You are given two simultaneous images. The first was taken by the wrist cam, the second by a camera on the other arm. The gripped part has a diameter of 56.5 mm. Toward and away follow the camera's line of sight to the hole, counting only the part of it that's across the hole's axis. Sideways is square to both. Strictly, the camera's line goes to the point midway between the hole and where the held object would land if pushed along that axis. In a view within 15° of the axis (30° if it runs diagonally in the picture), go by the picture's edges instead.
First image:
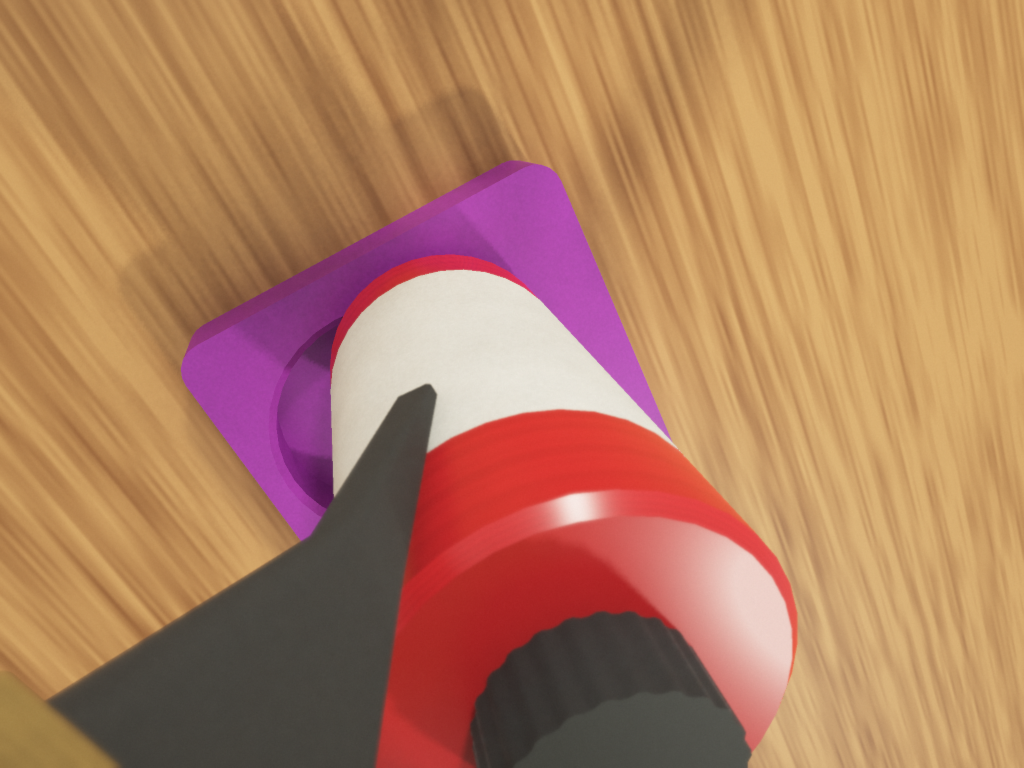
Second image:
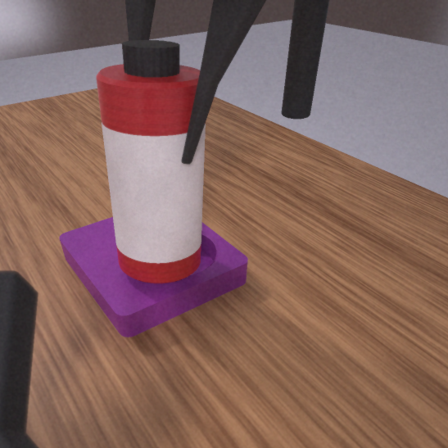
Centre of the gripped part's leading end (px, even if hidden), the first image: x=445, y=363
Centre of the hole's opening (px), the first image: x=398, y=424
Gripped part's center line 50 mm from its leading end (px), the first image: x=483, y=454
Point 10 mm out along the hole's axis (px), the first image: x=404, y=439
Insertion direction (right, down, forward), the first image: [-0.28, -0.32, 0.90]
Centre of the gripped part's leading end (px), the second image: x=160, y=261
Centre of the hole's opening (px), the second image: x=175, y=249
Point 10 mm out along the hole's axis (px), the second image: x=174, y=238
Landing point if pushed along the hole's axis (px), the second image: x=160, y=265
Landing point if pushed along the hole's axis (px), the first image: x=442, y=359

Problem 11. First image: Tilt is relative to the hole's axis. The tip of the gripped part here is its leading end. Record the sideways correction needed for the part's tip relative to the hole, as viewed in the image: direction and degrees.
Left, 4°

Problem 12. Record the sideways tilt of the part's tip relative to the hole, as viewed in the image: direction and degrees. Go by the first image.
Right, 4°

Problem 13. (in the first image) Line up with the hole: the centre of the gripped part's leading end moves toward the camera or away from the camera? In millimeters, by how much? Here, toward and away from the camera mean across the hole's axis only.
Away, 10.6 mm

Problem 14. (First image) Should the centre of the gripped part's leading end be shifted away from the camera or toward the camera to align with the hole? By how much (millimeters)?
Away, 10.6 mm

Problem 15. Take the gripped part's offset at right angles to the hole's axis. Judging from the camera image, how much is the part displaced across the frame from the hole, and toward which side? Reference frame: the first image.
17.6 mm toward the right

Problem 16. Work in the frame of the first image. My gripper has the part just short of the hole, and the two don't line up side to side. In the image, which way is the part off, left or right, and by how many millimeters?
Right, 17.6 mm

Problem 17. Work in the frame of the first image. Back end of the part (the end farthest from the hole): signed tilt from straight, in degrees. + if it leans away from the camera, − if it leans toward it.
2°

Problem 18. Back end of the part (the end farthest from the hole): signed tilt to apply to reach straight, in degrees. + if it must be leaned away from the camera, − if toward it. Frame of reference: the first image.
-2°

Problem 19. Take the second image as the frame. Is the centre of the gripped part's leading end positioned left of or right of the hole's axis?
Left
